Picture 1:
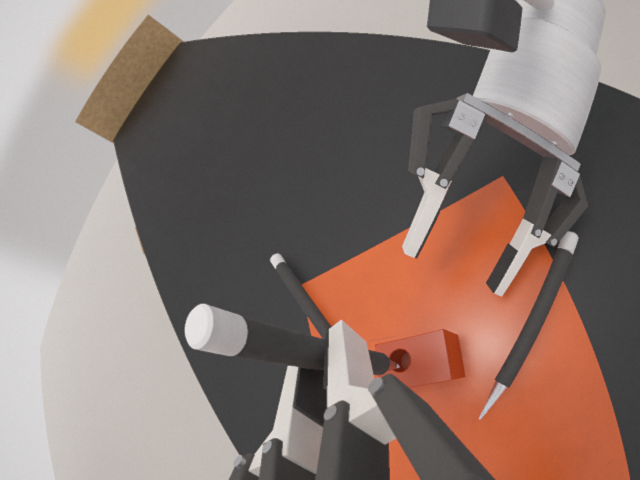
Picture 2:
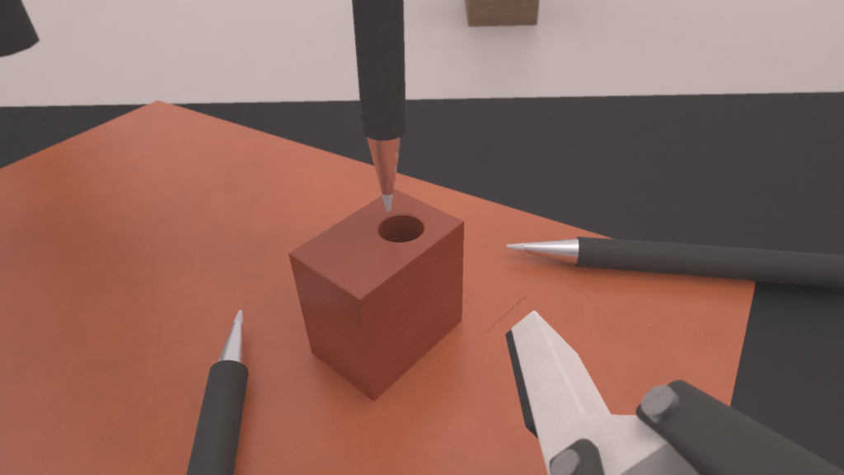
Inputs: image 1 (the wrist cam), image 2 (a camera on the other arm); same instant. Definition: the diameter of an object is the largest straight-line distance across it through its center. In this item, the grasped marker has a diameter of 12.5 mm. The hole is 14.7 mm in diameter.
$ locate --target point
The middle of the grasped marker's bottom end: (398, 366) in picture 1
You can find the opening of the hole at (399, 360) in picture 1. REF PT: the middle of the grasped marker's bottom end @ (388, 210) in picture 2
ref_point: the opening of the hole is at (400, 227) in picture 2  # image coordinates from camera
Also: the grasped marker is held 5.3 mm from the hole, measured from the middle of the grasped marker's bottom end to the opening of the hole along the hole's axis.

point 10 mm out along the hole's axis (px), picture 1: (393, 360)
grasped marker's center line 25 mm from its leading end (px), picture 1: (381, 364)
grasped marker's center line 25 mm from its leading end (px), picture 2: (384, 140)
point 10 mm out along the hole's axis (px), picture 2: (399, 201)
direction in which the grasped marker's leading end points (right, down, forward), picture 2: [0.00, 0.77, 0.64]
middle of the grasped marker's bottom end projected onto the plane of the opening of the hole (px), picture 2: (389, 223)
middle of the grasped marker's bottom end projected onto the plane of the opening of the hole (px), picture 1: (401, 366)

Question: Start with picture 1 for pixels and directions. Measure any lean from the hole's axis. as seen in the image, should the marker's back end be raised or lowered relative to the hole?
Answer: it should be lowered.

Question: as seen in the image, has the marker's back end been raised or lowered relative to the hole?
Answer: it's been raised.

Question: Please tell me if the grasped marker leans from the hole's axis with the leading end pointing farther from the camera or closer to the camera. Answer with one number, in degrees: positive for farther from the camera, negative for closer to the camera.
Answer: 0

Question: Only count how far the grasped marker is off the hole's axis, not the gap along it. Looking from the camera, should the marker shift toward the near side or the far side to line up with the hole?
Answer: Far side

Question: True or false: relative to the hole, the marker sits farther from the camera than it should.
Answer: False

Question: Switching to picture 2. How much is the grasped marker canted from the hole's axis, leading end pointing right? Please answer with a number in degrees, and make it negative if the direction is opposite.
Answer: -1

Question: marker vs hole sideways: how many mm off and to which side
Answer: 3.6 mm, left

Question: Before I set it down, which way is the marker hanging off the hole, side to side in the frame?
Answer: Left
